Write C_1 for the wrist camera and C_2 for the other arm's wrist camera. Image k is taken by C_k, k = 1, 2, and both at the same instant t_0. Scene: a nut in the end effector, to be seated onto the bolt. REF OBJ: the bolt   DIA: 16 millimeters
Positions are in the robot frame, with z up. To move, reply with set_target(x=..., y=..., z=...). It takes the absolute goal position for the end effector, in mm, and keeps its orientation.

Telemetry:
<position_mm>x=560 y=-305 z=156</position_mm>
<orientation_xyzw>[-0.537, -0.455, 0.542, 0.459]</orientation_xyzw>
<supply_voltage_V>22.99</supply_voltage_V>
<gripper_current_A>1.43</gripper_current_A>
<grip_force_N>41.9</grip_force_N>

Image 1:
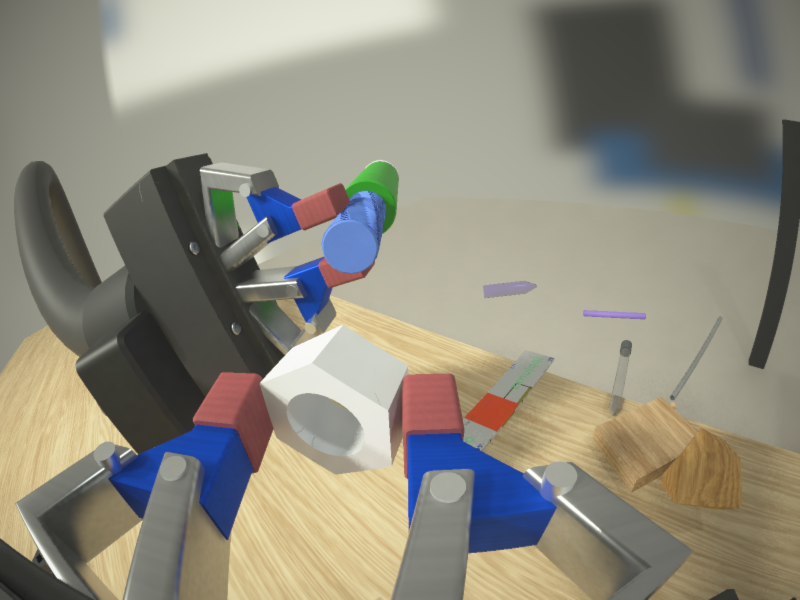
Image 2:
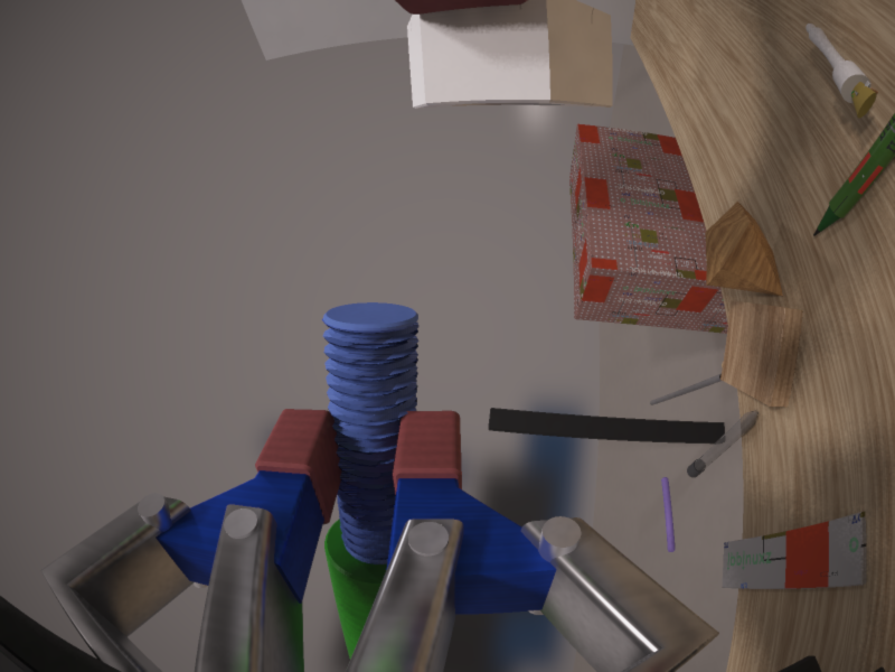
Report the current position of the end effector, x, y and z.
x=560 y=-305 z=156
